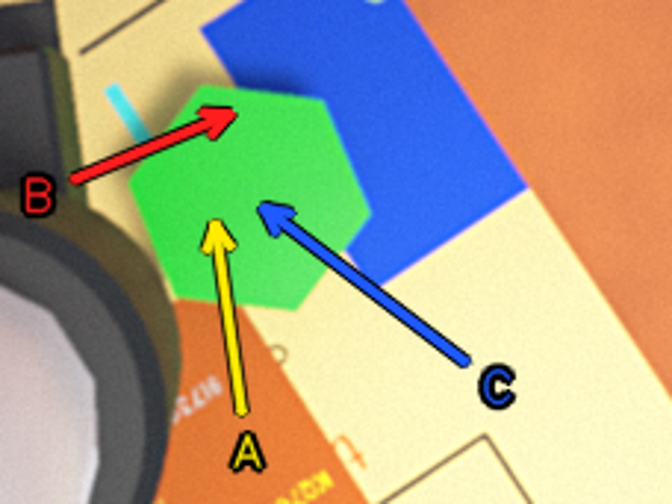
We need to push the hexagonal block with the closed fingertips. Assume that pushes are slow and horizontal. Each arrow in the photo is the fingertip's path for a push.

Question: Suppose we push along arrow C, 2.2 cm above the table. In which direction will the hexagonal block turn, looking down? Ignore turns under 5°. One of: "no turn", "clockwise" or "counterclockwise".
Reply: no turn
